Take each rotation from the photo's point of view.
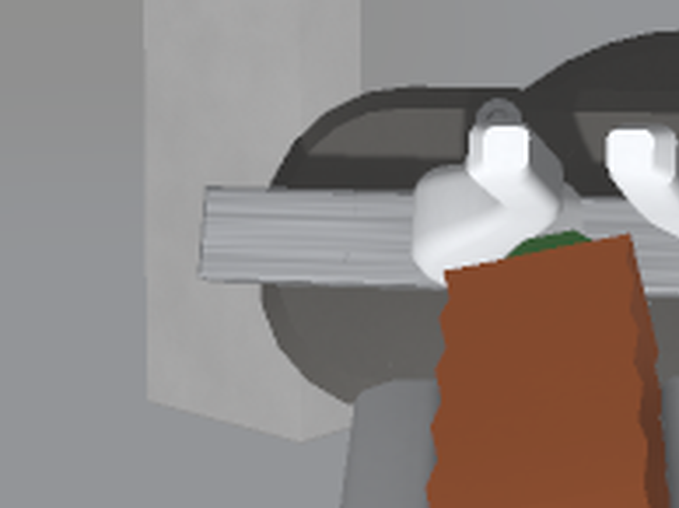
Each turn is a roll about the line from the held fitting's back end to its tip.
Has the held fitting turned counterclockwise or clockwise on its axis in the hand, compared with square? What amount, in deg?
Counterclockwise, 12°
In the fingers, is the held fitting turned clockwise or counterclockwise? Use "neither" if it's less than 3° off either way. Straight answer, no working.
Counterclockwise
